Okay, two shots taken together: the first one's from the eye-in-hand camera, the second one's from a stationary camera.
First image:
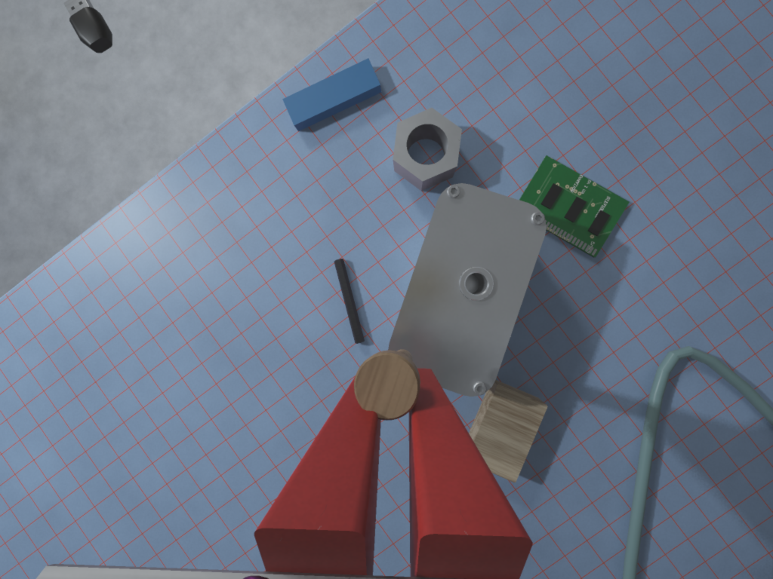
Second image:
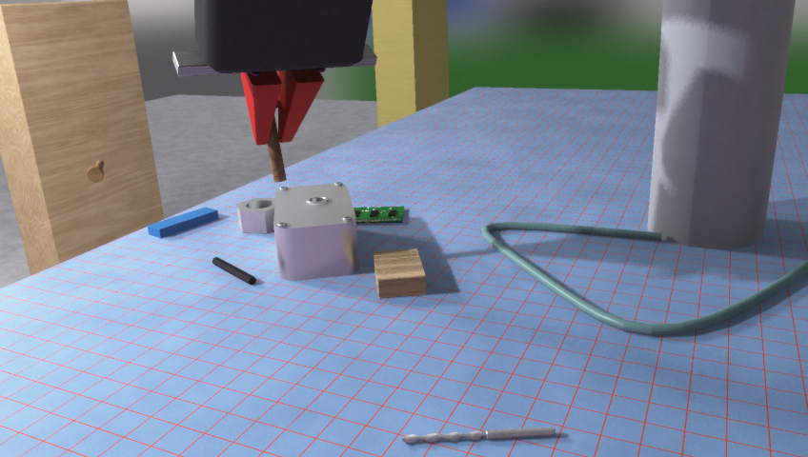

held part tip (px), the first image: x=402, y=359
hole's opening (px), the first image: x=476, y=283
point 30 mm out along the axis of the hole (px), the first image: x=494, y=282
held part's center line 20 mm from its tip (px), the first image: x=397, y=367
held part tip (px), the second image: x=280, y=180
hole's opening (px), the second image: x=317, y=199
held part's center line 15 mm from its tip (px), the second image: x=275, y=155
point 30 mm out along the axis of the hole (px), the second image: x=313, y=154
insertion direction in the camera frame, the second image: [0.04, 0.94, 0.33]
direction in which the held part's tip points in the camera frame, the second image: [0.13, 0.95, 0.27]
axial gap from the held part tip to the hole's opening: 24 mm
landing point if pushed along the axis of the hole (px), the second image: x=284, y=220
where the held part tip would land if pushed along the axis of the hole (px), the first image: x=403, y=347
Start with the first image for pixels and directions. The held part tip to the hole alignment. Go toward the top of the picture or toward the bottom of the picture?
up
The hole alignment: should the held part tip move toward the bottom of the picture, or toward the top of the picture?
up
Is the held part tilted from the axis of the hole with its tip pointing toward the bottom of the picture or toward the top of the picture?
down
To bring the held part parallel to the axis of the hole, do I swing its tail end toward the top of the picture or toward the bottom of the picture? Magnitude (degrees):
5° down
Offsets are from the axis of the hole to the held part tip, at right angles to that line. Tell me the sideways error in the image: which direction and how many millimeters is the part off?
Left, 32 mm
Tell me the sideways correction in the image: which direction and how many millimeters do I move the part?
Right, 32 mm
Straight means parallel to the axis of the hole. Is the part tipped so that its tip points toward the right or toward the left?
Its tip points toward the right.
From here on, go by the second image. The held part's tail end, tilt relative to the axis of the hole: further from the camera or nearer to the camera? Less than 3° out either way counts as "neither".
further
